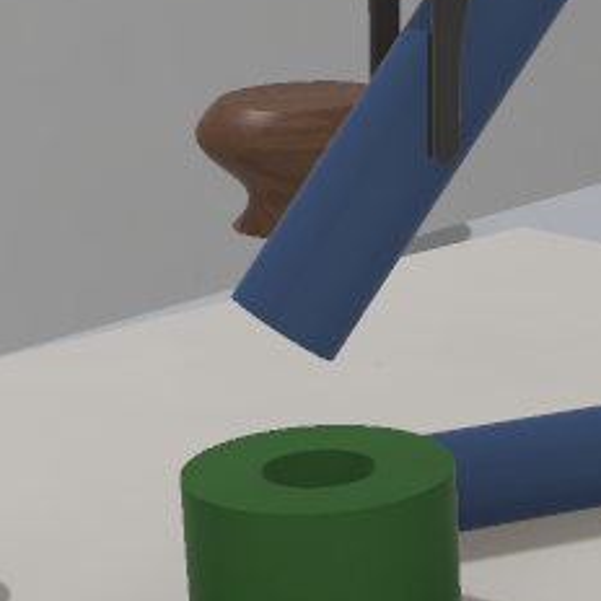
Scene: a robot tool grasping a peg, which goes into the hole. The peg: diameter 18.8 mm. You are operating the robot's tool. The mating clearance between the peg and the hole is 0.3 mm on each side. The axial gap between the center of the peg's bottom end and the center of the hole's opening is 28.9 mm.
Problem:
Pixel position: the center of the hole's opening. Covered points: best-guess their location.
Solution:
(319, 468)
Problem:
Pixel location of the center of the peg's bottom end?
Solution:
(282, 328)
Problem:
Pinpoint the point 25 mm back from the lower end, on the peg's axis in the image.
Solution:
(369, 193)
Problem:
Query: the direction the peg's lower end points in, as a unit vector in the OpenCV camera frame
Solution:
[-0.55, 0.83, 0.07]
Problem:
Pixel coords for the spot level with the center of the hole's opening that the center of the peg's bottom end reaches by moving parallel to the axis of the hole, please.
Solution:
(292, 504)
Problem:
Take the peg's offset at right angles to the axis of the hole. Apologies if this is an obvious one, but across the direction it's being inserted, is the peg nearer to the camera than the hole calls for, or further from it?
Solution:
nearer
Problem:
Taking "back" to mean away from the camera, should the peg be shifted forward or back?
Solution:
back
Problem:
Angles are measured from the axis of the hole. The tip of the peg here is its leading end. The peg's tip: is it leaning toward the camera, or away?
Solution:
toward
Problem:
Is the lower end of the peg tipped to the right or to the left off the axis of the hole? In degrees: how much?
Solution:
36° left
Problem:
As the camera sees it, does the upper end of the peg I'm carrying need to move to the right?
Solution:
No
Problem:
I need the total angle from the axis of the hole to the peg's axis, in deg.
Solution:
37
